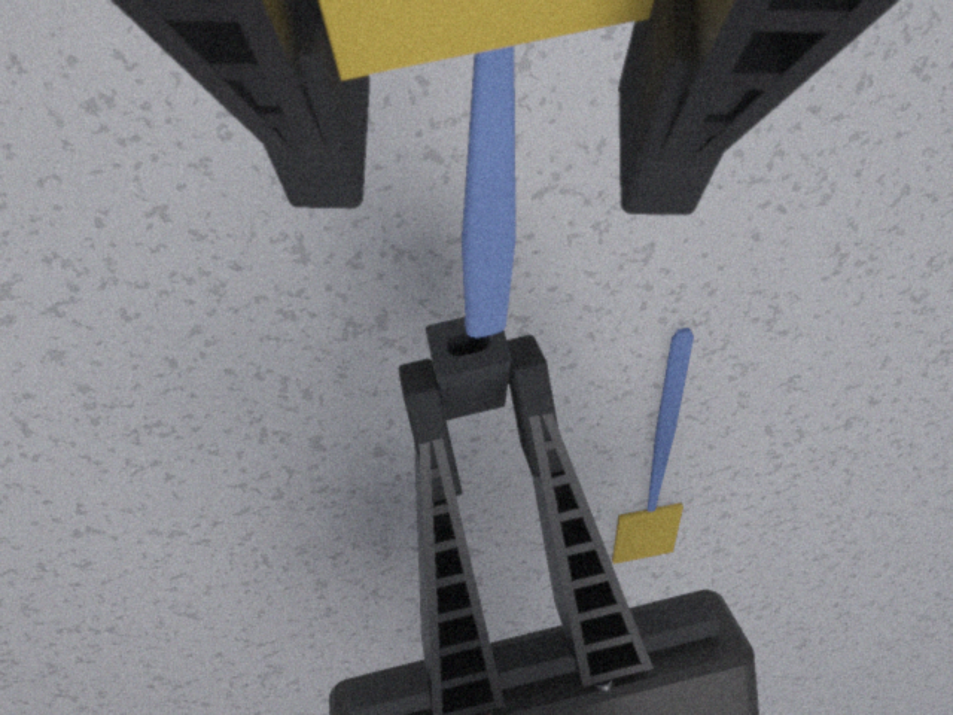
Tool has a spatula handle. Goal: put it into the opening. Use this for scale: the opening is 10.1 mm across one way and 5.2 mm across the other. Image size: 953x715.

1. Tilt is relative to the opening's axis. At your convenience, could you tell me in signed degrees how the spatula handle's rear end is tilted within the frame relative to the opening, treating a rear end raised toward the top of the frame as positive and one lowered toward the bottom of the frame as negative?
-2°
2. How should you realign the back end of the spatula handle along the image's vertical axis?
Tilt it up
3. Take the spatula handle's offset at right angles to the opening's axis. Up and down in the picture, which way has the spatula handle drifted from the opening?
Down
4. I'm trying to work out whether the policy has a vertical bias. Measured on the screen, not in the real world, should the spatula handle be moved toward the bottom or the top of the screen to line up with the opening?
Top
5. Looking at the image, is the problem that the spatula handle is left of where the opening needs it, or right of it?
It's right of it.
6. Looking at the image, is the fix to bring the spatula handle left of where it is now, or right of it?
The fix is to bring it left.
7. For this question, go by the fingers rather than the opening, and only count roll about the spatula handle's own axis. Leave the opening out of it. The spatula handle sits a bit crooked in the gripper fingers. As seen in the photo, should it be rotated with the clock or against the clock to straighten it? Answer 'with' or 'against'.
with
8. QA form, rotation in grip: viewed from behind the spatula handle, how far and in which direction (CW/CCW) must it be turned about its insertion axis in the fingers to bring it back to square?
14° CW
